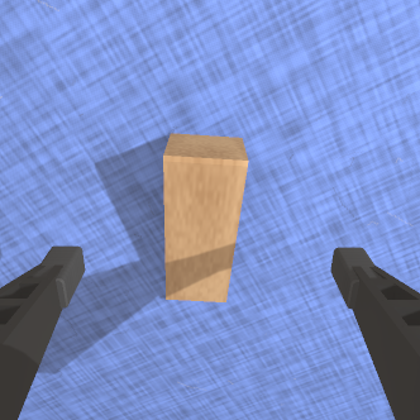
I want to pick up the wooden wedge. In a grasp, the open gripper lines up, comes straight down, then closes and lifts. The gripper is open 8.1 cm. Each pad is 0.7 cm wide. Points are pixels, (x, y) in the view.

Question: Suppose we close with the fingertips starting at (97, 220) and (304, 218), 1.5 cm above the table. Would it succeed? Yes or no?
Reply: Yes
